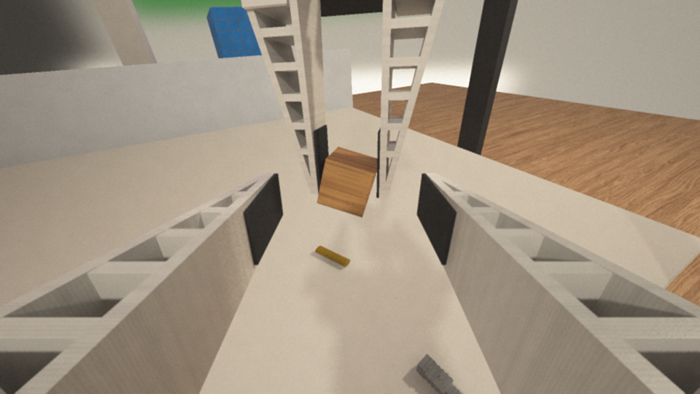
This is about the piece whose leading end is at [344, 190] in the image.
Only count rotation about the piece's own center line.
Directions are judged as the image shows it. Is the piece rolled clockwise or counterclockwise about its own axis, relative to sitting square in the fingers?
Clockwise
